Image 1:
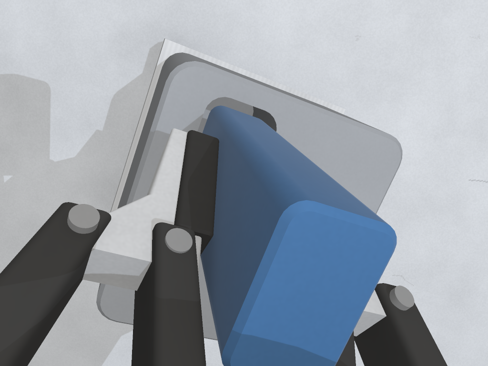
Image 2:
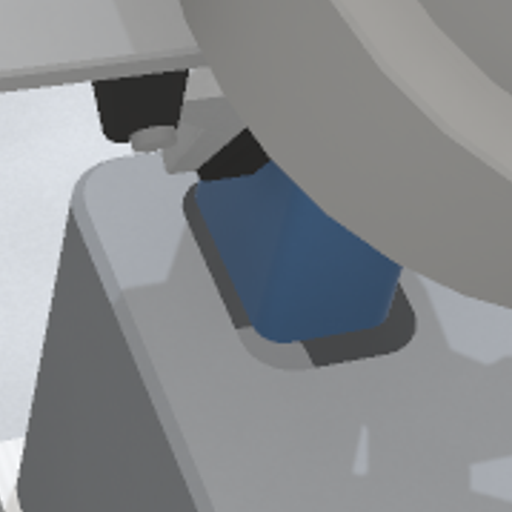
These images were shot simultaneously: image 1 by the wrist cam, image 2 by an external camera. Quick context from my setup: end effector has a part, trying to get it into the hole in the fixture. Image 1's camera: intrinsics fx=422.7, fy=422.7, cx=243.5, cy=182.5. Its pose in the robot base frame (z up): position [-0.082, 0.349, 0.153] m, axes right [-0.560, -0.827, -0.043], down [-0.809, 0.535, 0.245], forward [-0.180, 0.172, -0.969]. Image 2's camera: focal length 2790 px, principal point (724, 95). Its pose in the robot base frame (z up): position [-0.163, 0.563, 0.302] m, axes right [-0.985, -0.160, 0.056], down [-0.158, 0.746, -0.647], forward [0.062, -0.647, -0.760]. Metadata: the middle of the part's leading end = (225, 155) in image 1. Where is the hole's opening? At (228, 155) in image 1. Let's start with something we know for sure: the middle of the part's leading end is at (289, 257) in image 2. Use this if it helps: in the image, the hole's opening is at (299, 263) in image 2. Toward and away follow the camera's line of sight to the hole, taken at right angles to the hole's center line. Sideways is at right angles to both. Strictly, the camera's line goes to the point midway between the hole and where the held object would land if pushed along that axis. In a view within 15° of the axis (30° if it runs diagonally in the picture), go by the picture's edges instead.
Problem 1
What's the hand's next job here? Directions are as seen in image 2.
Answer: It's lined up and straight, so push it straight in.
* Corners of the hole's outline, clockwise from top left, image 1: (211, 91), (282, 117), (244, 213), (175, 193)
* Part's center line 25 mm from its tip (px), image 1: (241, 184)
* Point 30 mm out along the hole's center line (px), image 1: (250, 191)
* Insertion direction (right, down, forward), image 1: [-0.20, -0.33, 0.92]
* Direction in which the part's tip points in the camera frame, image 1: [-0.20, -0.33, 0.92]
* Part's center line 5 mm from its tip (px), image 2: (297, 229)
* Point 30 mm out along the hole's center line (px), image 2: (347, 86)
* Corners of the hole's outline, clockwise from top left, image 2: (169, 182), (336, 157), (431, 346), (257, 378)
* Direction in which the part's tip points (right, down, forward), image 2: [-0.28, 0.70, 0.66]
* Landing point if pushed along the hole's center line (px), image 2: (287, 264)
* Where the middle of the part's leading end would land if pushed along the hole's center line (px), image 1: (224, 153)

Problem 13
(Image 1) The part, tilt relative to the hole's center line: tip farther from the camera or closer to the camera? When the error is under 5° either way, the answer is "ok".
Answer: ok

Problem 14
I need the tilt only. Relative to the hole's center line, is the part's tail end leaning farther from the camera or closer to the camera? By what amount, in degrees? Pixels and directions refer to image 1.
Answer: 0°
